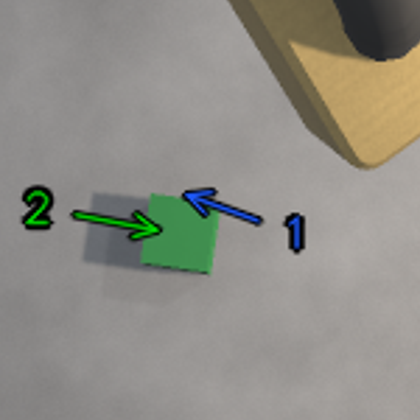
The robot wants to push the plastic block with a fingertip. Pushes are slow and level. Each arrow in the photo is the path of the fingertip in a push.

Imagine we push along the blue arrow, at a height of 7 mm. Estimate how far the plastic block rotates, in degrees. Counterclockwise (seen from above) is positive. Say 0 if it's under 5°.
52
